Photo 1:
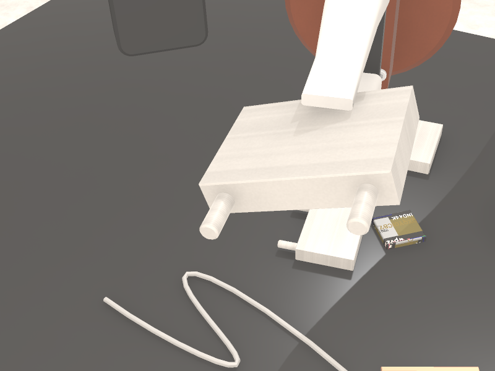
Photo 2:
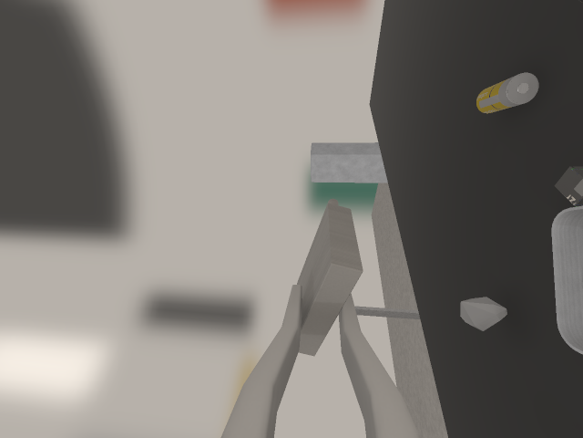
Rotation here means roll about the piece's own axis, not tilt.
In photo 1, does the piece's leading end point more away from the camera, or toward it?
Toward
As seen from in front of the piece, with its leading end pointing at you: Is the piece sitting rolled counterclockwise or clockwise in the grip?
Counterclockwise
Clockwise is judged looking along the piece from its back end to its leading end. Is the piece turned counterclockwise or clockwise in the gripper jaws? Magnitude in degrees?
17° clockwise
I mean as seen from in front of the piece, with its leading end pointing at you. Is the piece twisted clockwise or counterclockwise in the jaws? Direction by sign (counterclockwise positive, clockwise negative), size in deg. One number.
17
